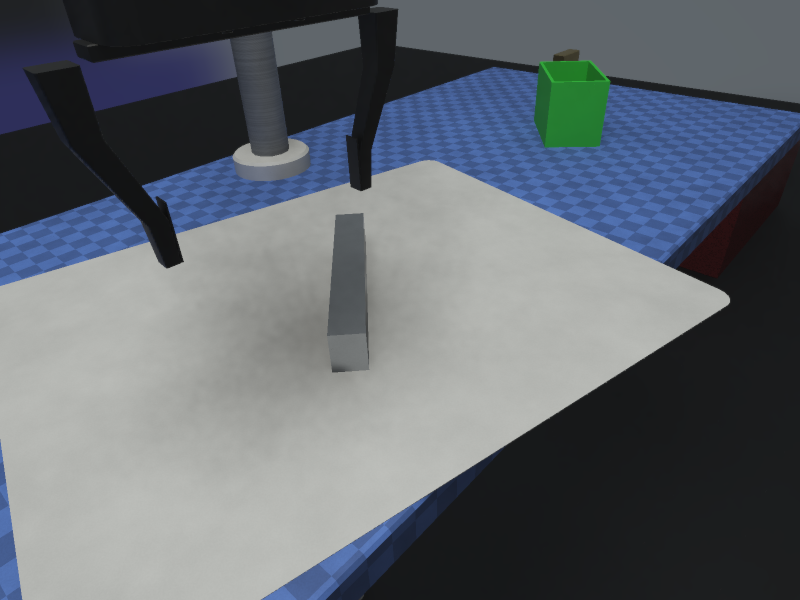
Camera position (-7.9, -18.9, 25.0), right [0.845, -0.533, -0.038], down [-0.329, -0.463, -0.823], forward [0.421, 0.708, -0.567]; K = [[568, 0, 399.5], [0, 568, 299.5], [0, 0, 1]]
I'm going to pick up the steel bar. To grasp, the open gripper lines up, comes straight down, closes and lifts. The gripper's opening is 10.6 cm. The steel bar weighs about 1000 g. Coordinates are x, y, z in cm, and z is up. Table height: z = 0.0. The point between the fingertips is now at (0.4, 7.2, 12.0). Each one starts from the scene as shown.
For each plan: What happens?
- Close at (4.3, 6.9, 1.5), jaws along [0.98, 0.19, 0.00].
It slips out as the fingers close.
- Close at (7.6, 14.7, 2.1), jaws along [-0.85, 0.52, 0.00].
It's held firmly, and lifts cleanly.
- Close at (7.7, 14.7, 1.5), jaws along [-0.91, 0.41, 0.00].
It's held firmly, and lifts cleanly.
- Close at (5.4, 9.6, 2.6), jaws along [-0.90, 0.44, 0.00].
It swings in the fingers, since they grip too far from its center of mass.
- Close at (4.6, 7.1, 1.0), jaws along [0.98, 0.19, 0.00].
It slips out as the fingers close.
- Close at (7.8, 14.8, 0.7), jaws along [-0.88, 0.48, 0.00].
It's held firmly, and lifts cleanly.
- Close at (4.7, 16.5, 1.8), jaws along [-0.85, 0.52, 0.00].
It's held firmly, and lifts cleanly.
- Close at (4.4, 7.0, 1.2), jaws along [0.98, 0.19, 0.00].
It slips out as the fingers close.
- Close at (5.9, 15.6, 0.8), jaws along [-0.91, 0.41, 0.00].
It's held firmly, and lifts cleanly.
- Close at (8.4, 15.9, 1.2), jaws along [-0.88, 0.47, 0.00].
It's held firmly, and lifts cleanly.
